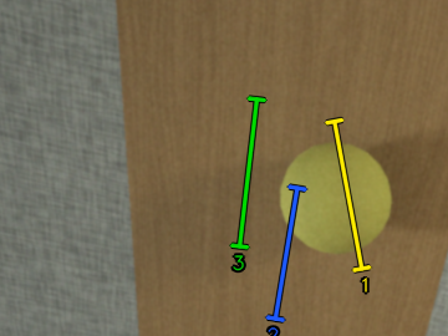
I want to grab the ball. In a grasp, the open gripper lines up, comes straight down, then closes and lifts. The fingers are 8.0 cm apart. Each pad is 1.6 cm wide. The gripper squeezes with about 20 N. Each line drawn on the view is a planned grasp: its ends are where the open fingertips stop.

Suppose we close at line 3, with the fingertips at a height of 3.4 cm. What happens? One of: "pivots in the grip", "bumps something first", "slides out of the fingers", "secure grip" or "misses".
misses
